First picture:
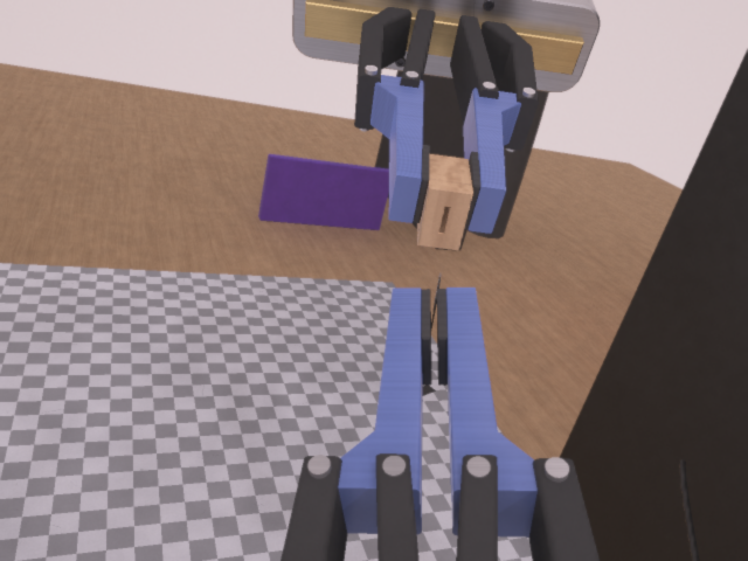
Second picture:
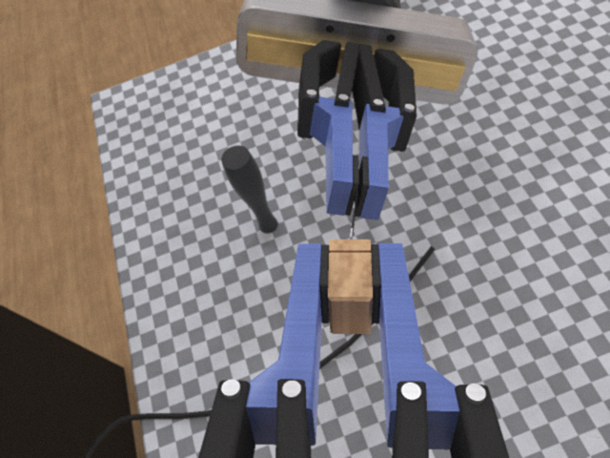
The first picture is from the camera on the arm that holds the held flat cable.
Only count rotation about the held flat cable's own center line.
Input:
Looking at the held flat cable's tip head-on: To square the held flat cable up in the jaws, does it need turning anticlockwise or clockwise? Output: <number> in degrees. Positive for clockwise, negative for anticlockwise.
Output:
10.9

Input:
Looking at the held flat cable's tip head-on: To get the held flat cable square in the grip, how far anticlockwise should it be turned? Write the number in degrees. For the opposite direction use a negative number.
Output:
-10.9
